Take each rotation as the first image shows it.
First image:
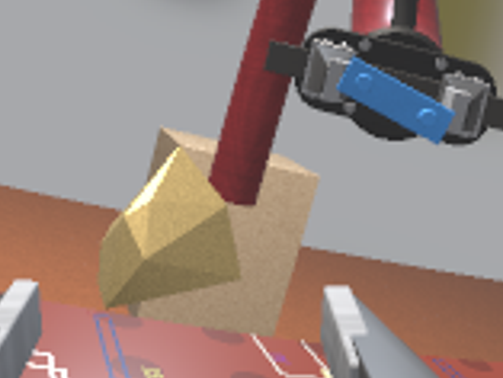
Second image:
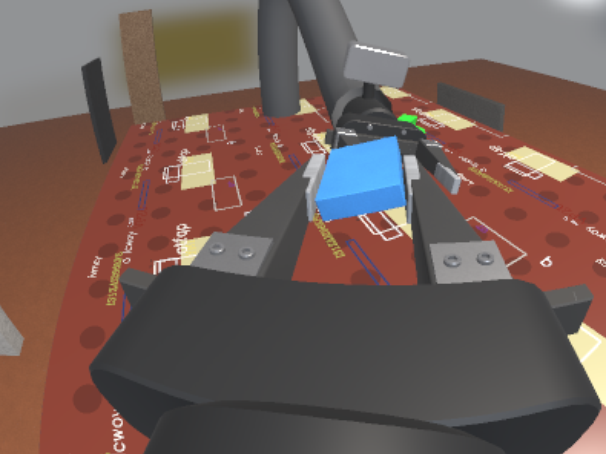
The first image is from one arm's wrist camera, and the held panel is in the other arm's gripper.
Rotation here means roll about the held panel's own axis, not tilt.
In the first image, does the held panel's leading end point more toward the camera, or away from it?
toward

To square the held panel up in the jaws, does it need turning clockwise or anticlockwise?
anticlockwise
